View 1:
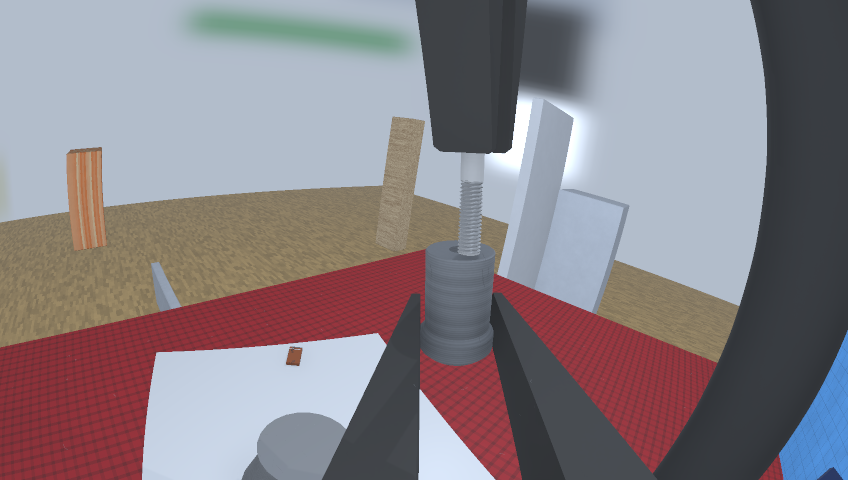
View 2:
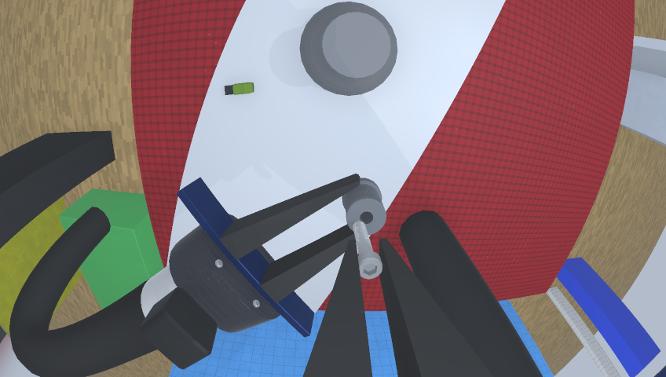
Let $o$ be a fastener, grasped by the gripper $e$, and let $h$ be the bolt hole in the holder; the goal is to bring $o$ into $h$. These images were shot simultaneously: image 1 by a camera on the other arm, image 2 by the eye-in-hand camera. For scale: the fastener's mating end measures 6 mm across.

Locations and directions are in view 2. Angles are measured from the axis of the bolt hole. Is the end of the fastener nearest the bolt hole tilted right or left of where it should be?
left
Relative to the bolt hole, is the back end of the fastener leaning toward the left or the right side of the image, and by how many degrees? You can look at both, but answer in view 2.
Toward the right side, 2 degrees
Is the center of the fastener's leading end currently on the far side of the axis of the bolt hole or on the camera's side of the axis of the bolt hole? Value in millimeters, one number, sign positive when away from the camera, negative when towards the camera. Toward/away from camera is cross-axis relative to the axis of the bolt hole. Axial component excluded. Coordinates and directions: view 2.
3.4
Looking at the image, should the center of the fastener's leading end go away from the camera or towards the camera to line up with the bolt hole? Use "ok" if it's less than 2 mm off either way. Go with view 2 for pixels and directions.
Towards
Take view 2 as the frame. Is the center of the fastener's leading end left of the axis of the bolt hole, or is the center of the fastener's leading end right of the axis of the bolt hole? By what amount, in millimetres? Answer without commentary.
Left, 4.2 mm
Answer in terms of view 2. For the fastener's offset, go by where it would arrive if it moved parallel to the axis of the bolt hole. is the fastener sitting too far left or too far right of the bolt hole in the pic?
too far left
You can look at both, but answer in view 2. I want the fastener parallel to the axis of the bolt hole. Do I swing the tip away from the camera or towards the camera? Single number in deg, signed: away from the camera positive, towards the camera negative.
0
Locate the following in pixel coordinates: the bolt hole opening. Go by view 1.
(460, 249)
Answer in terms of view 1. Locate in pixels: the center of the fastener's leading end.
(468, 252)
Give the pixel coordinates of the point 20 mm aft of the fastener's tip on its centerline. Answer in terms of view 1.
(472, 174)
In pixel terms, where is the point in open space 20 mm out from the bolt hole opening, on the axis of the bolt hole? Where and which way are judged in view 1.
(463, 175)
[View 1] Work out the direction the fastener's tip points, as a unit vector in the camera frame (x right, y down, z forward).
[-0.02, 0.97, 0.23]
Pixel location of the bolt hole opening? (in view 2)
(366, 217)
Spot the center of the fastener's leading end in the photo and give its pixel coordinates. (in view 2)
(359, 226)
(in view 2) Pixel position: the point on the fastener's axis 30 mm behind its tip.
(367, 260)
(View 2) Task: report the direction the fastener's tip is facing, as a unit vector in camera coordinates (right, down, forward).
[-0.03, -0.30, 0.95]
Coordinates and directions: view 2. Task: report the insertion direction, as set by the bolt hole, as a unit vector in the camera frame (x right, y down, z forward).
[0.02, -0.31, 0.95]
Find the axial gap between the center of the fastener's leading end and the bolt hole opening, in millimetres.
0.7 mm
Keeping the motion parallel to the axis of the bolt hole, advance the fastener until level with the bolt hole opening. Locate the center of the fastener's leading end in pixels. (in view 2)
(359, 225)
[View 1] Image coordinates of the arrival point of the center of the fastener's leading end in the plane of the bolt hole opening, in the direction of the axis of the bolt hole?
(468, 255)
